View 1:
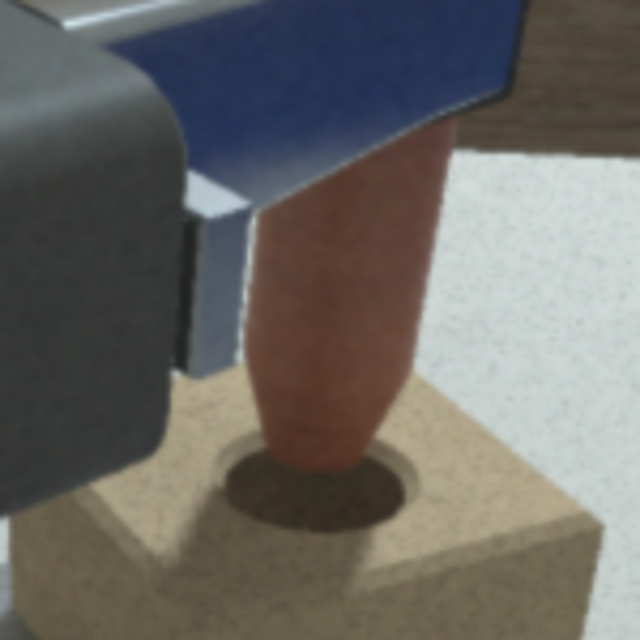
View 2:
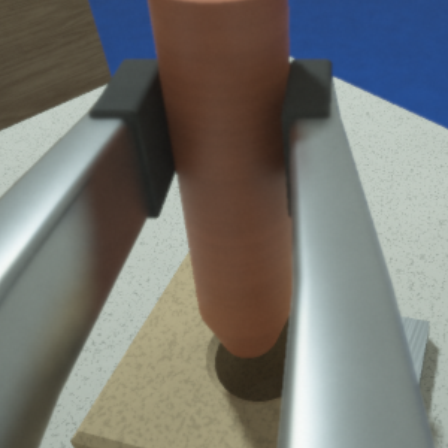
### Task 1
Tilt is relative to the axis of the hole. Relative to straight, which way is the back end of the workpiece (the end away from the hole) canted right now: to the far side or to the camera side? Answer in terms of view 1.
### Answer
Camera side
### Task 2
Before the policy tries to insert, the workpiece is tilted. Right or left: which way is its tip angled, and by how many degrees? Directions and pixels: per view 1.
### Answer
Left, 3 degrees
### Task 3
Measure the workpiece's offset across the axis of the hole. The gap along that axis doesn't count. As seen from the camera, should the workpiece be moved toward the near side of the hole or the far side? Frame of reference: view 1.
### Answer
near
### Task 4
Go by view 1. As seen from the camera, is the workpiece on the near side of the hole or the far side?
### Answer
far
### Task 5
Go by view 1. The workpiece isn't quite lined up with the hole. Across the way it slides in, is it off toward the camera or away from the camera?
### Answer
away
